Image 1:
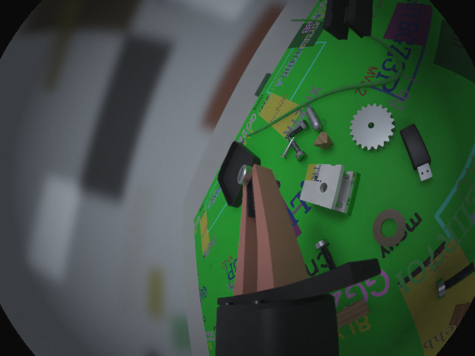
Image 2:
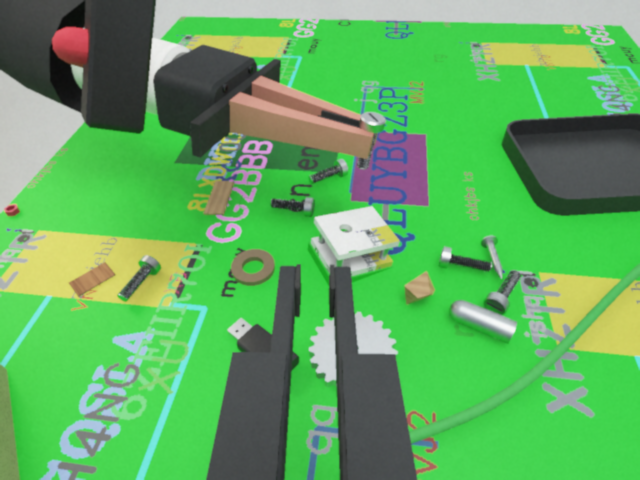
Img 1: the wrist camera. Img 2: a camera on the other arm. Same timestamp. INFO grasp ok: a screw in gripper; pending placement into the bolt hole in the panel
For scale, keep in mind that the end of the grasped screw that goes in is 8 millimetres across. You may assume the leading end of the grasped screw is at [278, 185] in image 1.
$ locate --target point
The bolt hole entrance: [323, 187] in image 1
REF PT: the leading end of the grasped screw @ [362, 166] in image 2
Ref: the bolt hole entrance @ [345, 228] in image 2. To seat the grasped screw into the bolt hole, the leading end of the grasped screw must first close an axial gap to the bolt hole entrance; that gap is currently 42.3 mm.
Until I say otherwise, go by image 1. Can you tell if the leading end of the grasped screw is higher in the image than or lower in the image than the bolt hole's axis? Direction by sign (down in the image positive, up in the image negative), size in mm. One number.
10.9
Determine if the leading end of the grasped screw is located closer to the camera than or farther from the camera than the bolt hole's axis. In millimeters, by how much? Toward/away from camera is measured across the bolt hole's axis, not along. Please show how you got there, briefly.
Image 1: tip at [278, 185], bolt hole at [323, 187]
Image 2: tip at [362, 166], bolt hole at [345, 228]
Let g be the gap along the axis, d the offset away from image 1's camera, and s the offset downward in image 1
s ≈ 10.9 mm
In image 1 it looks 35.4 mm out along the axis: 0.7 g + 0.71 d - 0.03 s = 35.4
In image 2 it looks 2.0 mm across the axis (right is positive): 0.87 d - 0.49 s = 2.0
Solving: g = 42.5 mm, d = 8.4 mm
Final answer: farther, 8.4 mm
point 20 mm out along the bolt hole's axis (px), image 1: [308, 181]
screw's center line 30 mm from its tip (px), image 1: [245, 175]
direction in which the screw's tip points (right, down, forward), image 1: [0.93, 0.27, 0.27]
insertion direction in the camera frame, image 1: [0.93, 0.27, 0.27]
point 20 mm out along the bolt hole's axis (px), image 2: [350, 205]
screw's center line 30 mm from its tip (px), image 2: [372, 123]
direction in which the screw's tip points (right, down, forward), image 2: [-0.12, 0.73, 0.68]
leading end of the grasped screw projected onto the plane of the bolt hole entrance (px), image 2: [351, 216]
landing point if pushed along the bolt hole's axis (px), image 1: [314, 196]
